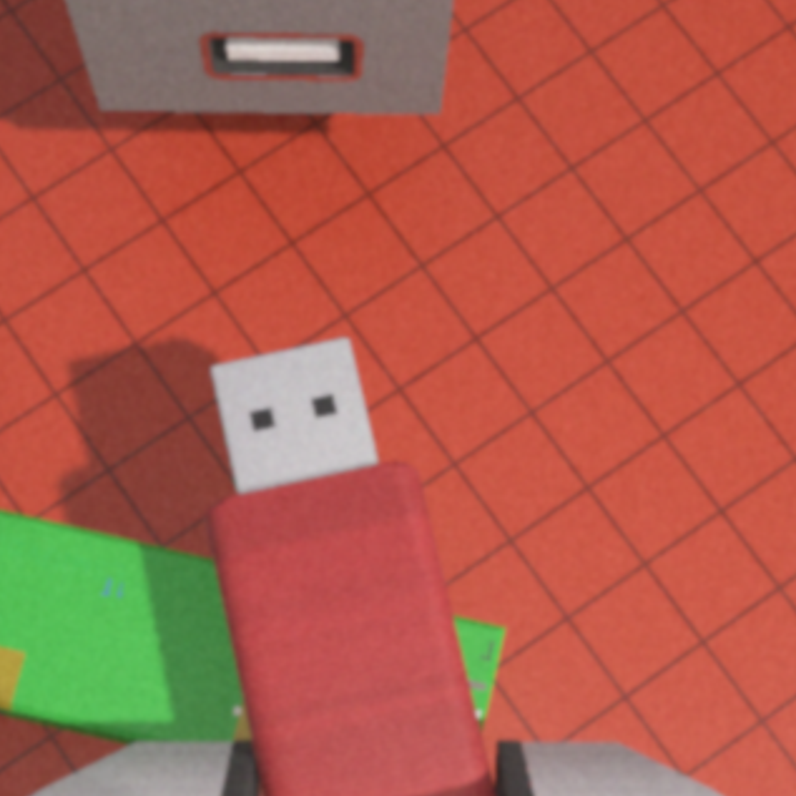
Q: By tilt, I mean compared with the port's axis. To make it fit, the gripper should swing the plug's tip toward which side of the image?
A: Right

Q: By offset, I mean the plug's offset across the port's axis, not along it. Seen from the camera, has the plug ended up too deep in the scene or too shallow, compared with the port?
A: Too deep

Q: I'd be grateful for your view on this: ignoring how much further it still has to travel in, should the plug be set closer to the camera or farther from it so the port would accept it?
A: closer

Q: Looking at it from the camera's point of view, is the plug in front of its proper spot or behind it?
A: behind
